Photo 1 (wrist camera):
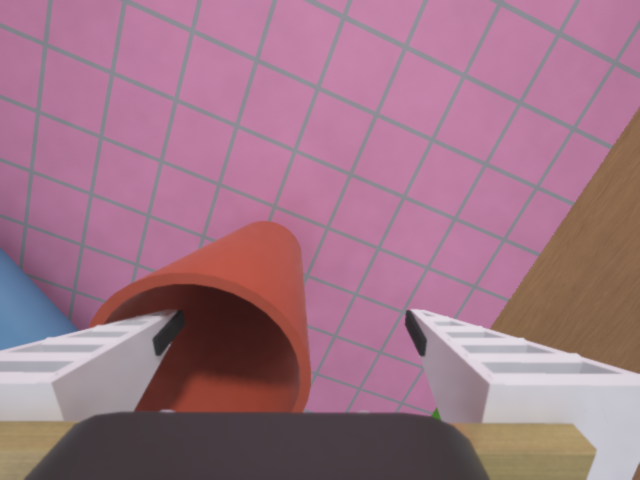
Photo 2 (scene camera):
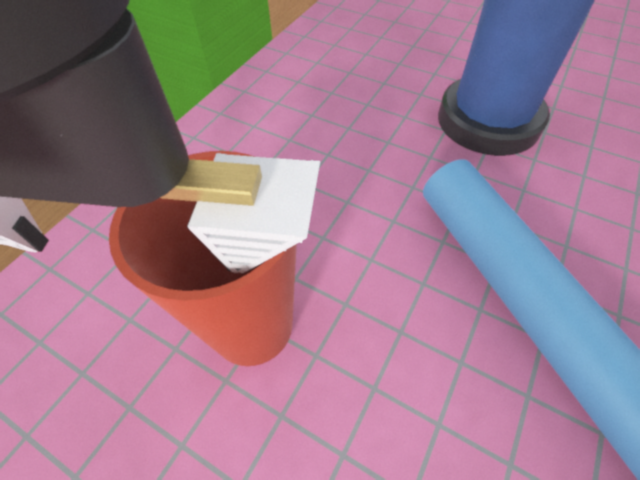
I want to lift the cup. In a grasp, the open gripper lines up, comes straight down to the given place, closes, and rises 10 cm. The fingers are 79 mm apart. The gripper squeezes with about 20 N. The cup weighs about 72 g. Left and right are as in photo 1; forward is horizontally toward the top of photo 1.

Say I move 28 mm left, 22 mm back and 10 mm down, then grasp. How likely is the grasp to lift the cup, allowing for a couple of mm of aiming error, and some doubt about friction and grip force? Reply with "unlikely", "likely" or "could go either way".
likely

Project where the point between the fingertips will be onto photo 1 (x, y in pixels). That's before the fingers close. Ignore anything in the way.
[230, 349]

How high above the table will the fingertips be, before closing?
88 mm
